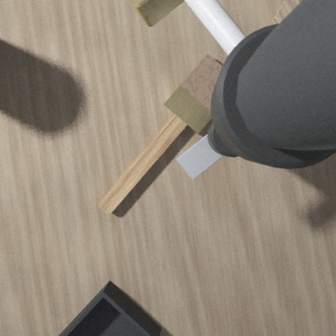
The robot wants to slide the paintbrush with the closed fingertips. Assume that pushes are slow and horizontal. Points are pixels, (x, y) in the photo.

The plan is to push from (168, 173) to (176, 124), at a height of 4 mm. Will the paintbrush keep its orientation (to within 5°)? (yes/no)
no
